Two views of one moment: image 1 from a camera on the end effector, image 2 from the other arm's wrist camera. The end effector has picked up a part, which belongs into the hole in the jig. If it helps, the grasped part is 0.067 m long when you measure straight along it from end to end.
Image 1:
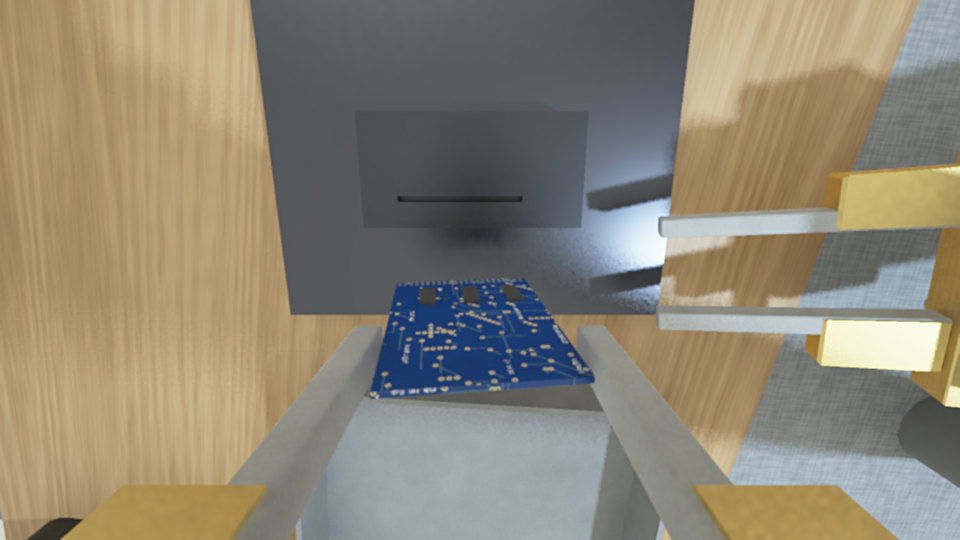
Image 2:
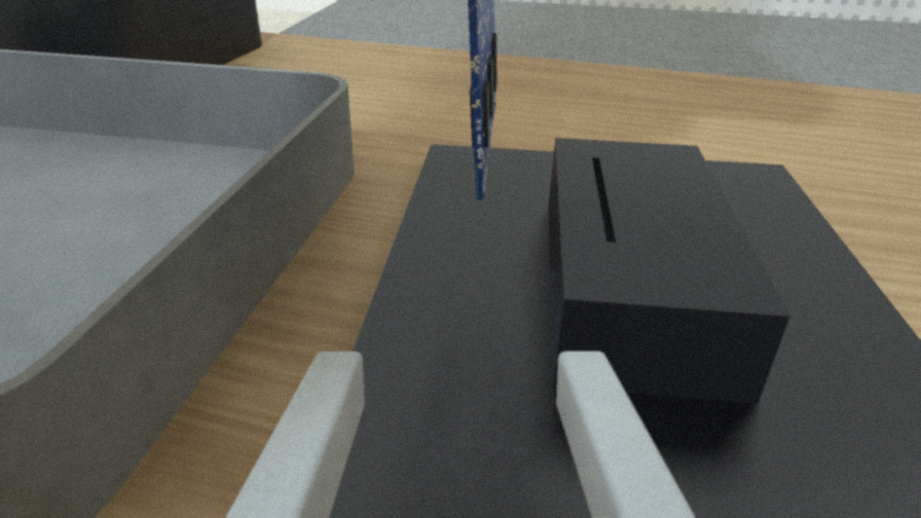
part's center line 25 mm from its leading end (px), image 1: (468,308)
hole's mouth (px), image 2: (602,194)
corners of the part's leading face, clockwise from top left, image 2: (490,105), (496,105), (483,199), (476,199)
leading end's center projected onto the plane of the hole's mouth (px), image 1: (463,274)
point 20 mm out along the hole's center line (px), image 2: (614,118)
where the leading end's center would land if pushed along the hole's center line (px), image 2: (485,188)
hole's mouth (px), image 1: (459,198)
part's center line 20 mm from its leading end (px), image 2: (485,69)

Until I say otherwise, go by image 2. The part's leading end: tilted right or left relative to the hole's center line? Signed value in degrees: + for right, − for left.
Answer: 3

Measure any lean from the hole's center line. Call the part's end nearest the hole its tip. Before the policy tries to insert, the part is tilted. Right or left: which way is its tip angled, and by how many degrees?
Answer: Right, 3 degrees
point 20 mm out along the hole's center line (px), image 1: (456,202)
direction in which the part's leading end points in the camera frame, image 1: [-0.12, -0.30, 0.95]

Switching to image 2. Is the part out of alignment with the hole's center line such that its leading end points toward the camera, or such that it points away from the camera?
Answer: away

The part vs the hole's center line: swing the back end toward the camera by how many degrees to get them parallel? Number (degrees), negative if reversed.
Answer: -7
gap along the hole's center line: 0.0114 m
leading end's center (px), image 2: (487,147)
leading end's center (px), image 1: (461,282)

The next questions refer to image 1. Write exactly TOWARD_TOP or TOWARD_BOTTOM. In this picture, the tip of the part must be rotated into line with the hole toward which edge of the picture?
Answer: TOWARD_BOTTOM

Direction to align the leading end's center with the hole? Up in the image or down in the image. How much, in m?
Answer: 0.0298 m up

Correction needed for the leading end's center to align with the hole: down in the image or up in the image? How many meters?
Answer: 0.0298 m up
